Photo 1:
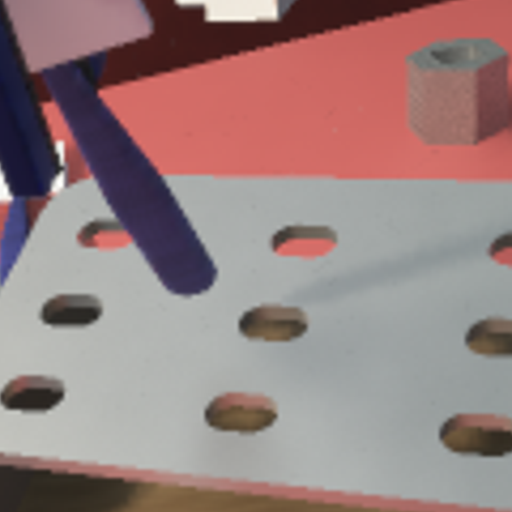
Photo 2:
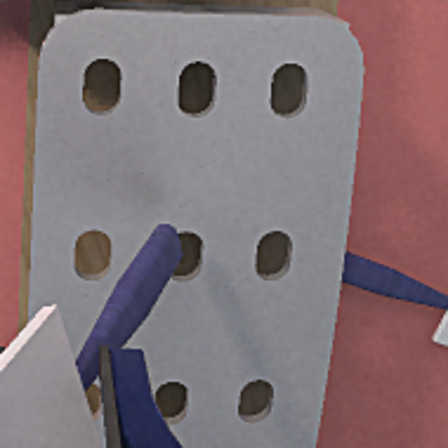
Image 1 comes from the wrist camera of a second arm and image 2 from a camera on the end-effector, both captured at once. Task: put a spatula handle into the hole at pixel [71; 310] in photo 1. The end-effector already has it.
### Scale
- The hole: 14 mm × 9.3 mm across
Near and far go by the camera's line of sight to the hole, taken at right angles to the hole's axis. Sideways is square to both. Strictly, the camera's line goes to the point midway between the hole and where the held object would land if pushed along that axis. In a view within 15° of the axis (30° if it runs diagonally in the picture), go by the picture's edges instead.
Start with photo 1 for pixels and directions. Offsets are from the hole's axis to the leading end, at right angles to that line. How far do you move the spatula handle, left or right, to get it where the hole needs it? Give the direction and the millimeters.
25 mm left
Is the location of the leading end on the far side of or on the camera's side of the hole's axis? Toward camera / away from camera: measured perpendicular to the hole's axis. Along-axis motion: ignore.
camera's side
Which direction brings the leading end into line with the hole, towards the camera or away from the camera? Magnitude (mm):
22 mm away
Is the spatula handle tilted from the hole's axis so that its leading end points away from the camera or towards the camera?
away
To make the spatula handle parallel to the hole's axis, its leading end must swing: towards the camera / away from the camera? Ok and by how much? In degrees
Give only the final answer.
17° towards
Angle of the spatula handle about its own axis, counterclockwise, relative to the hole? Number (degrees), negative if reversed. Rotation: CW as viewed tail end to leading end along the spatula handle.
19
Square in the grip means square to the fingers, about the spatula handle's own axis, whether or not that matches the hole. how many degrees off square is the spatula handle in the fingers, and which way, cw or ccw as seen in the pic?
16° ccw
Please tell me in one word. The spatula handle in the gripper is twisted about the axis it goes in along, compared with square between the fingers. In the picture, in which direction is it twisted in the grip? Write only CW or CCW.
CCW
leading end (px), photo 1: x=196, y=286
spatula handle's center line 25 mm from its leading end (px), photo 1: x=155, y=222
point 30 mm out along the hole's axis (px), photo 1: x=28, y=199
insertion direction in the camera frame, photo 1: [0.27, 0.60, 0.76]
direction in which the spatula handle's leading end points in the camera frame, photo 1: [0.35, 0.30, 0.89]
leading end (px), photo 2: x=171, y=238
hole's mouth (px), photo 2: x=197, y=89
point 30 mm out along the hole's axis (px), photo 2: x=218, y=119
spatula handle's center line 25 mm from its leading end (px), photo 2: x=145, y=278
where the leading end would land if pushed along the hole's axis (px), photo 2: x=164, y=216
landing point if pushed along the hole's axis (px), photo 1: x=212, y=341
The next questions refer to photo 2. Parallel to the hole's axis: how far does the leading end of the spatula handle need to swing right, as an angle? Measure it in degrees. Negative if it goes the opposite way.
-17
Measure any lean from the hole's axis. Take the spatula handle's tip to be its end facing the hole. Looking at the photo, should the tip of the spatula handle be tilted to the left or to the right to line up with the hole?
To the left.
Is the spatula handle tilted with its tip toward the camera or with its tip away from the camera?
It's tilted 9° with its tip away from the camera.
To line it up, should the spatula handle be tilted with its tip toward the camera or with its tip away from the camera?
Tilt it 9° with its tip toward the camera.
